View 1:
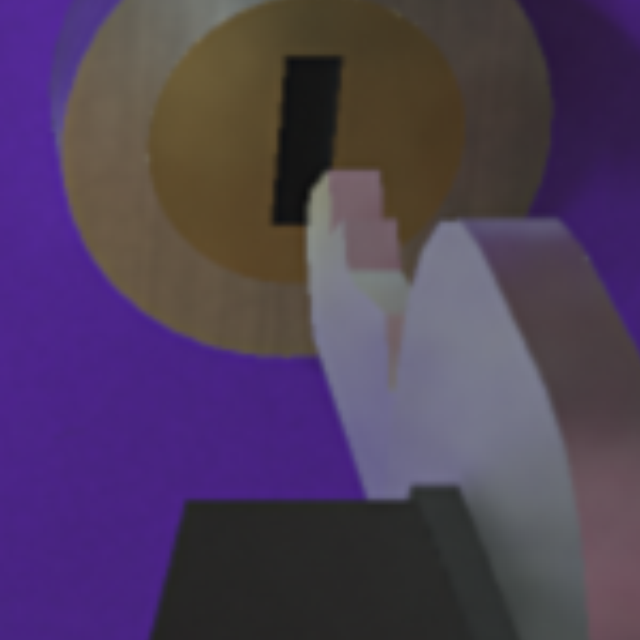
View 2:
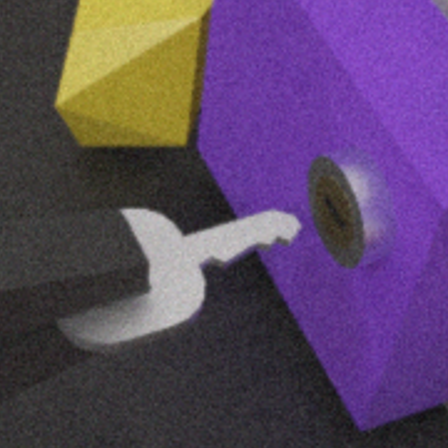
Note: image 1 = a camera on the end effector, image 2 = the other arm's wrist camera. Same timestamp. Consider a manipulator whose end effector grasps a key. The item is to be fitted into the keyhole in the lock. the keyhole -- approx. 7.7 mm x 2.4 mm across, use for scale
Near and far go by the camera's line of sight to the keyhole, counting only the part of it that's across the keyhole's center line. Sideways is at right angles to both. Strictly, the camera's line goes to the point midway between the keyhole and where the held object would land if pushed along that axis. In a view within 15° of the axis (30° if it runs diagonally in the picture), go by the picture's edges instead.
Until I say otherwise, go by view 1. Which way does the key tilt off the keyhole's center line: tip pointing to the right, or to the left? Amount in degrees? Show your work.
Tip at (333, 218)
10 mm back along its center line: (378, 336)
If it were straight, that would be at (378, 336)
The difference has a component of 0.0 px to the left
At about 27.9 px/mm, that's 0.0 / 27.9 = 0.0 mm
Its tail end leans asin(0.0 / 10) = 0° that way
Final answer: 0 degrees
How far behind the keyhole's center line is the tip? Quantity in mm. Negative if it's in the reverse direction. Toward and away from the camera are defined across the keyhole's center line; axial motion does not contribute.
0.0
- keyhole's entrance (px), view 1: (306, 141)
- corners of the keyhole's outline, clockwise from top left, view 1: (284, 55), (343, 55), (327, 225), (270, 225)
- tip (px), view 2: (296, 224)
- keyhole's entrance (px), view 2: (334, 212)
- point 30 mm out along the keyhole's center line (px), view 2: (176, 261)
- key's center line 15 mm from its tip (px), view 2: (217, 248)
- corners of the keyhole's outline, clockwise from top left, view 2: (325, 192), (346, 224), (343, 233), (323, 200)
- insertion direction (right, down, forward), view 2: [0.93, -0.29, 0.22]
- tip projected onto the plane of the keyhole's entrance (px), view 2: (334, 212)
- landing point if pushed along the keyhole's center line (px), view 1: (305, 141)
